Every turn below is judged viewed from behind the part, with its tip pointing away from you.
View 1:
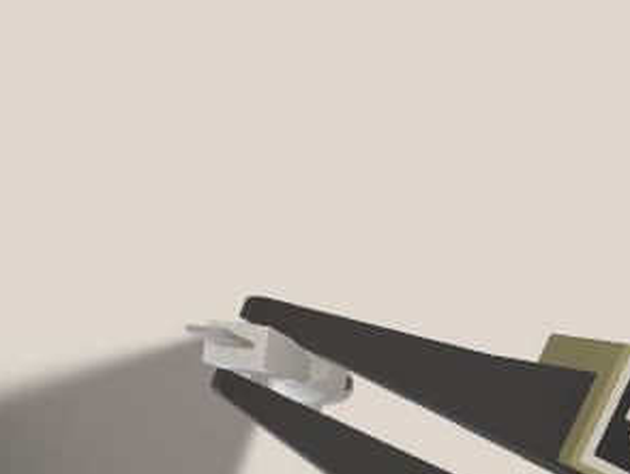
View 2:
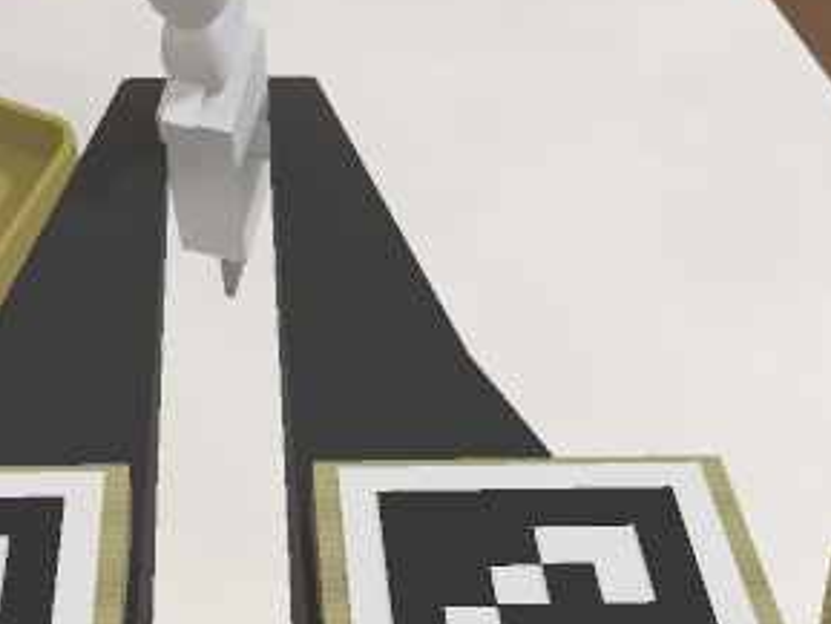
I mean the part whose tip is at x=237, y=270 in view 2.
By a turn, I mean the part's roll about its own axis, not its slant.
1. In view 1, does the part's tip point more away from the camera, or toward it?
Toward
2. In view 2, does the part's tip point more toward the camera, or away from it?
Away
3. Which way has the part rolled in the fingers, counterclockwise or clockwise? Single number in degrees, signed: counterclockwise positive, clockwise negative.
-16
